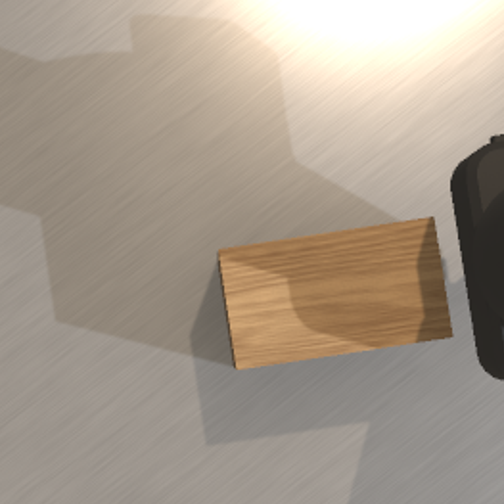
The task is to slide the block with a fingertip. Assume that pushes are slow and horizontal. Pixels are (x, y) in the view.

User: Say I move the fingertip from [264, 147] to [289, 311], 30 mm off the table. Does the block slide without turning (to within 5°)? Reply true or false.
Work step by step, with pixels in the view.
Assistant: In the view, it goes mostly down.
The center of mass is at [327, 296].
The push's line passes left of the center of mass.
Pushing down, left of the center of mass, turns it counterclockwise.
Answer: false
